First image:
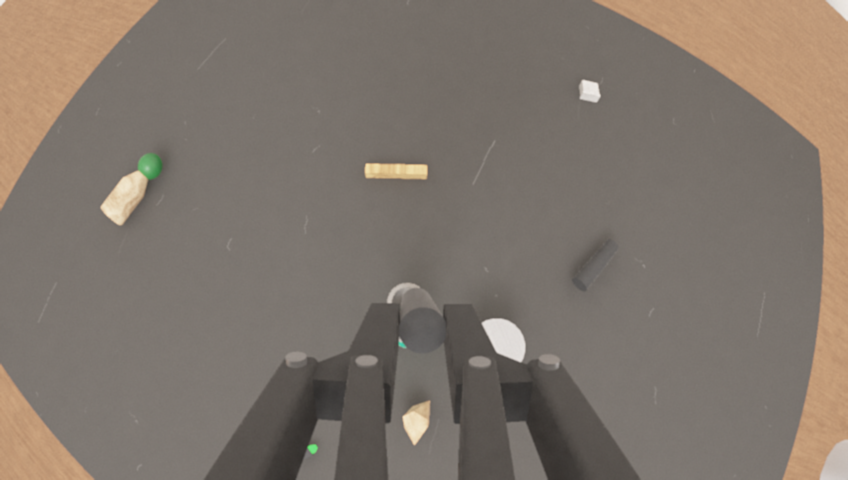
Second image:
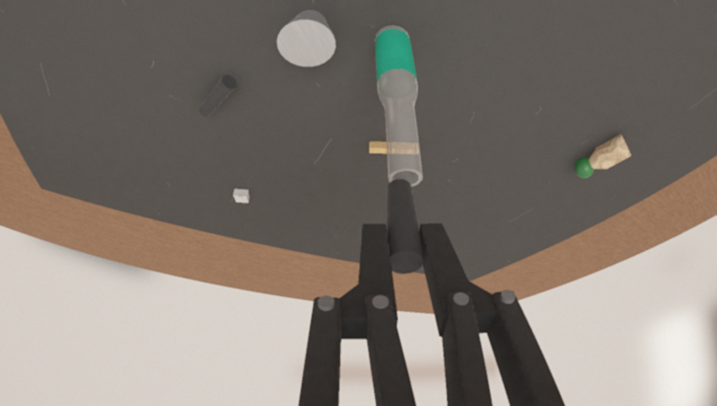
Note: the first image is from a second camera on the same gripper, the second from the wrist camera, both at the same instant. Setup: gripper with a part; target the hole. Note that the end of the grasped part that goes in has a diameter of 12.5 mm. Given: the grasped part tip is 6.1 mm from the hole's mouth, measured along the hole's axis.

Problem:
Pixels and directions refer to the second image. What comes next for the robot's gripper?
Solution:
Tilt the part's back end 20° to the far side, pivoting on its leading end. Move the part 3.2 mm right and 1.2 mm to the far side. Then guide it straight in.
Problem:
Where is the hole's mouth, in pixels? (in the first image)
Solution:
[407, 302]
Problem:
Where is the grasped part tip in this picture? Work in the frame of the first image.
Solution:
[416, 302]
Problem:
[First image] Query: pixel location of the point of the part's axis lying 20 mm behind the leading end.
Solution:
[418, 313]
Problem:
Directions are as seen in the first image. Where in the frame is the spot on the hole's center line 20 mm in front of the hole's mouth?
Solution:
[407, 293]
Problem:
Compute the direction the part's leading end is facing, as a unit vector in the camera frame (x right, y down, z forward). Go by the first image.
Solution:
[-0.05, -0.03, 1.00]
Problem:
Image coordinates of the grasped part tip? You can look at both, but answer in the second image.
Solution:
[399, 188]
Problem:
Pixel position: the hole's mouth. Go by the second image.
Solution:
[405, 178]
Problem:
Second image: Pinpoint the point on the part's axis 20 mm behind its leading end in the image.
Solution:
[401, 219]
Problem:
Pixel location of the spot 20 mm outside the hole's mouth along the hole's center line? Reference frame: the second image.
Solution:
[408, 217]
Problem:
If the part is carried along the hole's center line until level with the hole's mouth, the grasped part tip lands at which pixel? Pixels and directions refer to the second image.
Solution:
[398, 177]
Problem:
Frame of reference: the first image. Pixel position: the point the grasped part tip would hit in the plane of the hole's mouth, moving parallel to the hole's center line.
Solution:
[416, 304]
